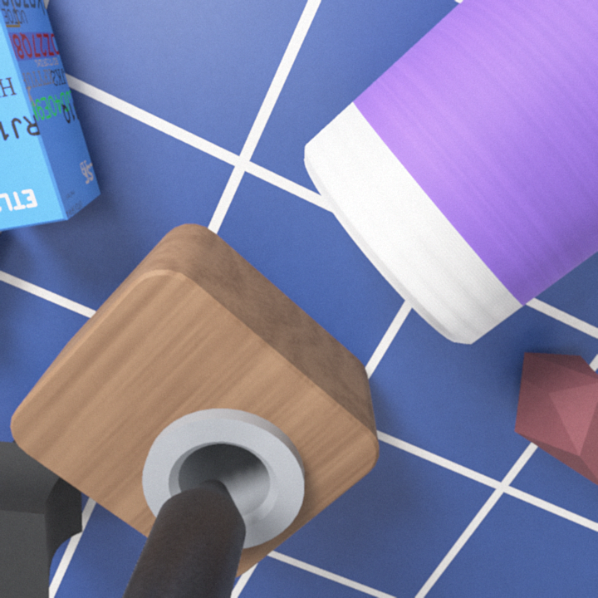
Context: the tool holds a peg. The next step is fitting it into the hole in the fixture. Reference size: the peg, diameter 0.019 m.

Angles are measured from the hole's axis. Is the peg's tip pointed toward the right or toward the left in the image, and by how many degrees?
Toward the right, 5°
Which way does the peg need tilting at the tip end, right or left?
Left
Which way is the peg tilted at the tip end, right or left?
Right
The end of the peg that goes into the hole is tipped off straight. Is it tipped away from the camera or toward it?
toward
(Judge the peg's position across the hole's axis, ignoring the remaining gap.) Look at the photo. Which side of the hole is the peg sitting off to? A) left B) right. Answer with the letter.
A
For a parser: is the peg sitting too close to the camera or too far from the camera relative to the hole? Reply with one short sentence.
It is too close to the camera.
